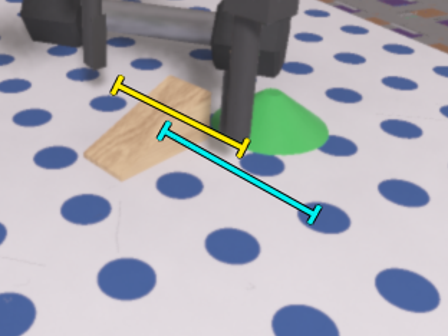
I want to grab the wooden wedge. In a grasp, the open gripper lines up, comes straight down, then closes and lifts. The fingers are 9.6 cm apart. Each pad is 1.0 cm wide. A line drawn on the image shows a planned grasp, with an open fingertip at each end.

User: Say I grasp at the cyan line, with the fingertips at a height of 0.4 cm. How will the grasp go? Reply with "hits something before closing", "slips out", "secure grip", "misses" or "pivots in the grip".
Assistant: hits something before closing
